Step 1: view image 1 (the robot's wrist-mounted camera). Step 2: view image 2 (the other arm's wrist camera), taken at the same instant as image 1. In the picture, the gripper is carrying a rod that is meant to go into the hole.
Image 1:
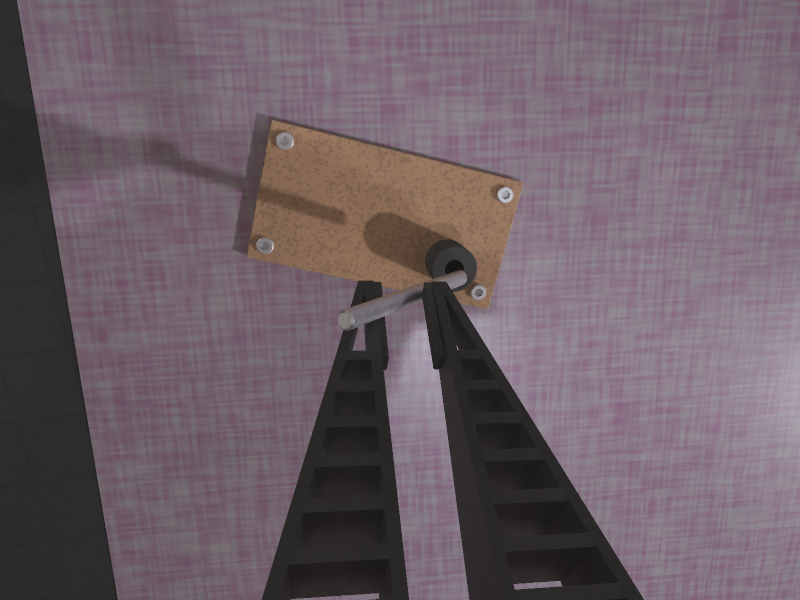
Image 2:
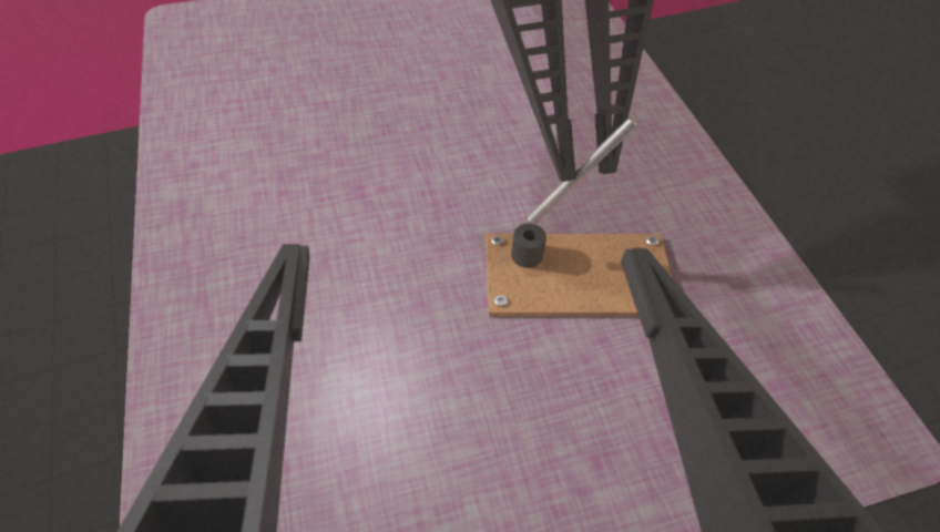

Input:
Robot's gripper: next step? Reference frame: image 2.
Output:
Tilt the rod's tail end 32° to the left and 14° toward the viewer, pivoting on its tip. Move the rod 0.6 mm to the right. Then slide it straight in.
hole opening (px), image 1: (454, 269)
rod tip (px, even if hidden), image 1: (460, 277)
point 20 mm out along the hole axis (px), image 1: (466, 282)
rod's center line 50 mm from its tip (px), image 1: (376, 308)
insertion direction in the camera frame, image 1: [-0.09, -0.25, 0.97]
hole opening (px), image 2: (530, 235)
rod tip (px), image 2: (530, 221)
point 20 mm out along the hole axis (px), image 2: (534, 205)
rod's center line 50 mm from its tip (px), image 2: (610, 143)
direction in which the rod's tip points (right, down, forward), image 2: [-0.57, 0.57, 0.59]
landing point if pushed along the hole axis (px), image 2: (528, 234)
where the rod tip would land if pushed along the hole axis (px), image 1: (455, 271)
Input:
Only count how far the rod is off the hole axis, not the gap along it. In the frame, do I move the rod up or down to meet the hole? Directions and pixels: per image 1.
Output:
up
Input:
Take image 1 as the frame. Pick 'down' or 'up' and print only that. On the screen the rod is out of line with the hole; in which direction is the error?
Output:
down
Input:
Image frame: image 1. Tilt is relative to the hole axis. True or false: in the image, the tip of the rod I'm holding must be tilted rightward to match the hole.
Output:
False
